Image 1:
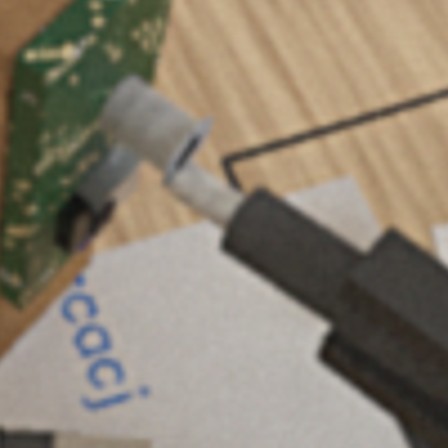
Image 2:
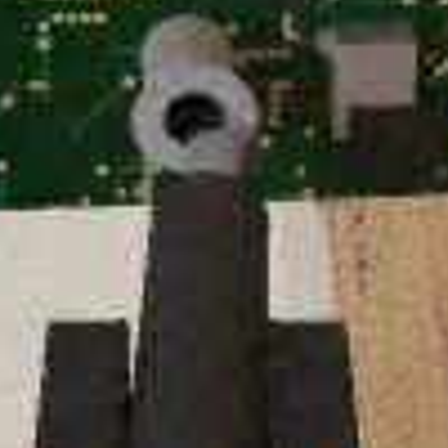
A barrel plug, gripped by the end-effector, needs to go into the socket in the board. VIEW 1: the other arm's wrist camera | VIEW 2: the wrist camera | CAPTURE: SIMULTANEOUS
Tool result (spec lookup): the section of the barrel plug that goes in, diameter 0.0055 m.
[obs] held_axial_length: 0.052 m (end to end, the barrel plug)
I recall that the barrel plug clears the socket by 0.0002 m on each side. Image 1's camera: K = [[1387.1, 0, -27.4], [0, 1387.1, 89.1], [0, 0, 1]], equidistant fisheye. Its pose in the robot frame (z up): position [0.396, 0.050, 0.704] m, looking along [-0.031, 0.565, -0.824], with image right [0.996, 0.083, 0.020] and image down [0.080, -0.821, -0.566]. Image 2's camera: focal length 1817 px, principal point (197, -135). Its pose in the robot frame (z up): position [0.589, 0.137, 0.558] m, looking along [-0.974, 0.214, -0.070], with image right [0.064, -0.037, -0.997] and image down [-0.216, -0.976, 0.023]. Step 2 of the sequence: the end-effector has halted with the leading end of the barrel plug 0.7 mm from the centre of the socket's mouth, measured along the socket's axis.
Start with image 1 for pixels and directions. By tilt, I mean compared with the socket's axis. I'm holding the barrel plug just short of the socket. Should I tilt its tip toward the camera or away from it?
Toward the camera.
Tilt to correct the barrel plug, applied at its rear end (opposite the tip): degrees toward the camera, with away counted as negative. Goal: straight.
-7°
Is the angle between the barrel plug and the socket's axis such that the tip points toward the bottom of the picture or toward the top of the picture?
Down
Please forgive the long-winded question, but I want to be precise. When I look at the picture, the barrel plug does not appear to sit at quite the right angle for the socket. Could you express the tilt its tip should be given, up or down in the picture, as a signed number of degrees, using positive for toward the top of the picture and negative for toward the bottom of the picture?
+2°
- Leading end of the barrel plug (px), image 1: (176, 175)
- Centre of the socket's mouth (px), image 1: (187, 151)
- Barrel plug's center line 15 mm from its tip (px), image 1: (266, 234)
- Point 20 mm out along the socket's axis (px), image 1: (307, 236)
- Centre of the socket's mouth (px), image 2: (194, 119)
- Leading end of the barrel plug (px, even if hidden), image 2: (214, 149)
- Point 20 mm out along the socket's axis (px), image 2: (212, 246)
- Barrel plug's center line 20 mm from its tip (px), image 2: (206, 286)
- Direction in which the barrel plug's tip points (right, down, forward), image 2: [0.04, -0.43, 0.90]
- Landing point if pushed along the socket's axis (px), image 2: (213, 145)
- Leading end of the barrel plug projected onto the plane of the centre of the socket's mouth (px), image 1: (172, 172)
